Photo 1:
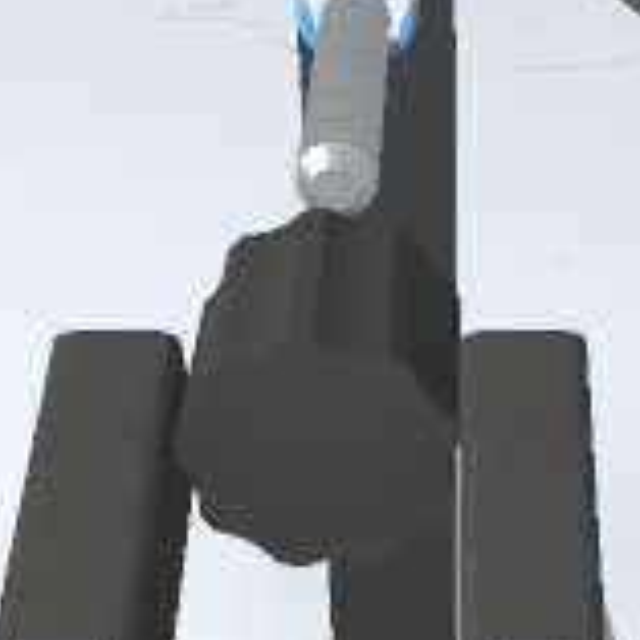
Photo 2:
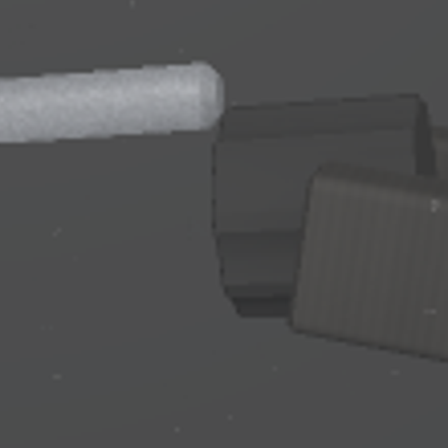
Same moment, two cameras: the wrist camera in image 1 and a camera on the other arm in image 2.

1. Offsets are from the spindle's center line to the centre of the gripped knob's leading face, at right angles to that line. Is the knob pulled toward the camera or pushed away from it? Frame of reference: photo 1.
pushed
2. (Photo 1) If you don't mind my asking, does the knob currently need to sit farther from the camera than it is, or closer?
closer
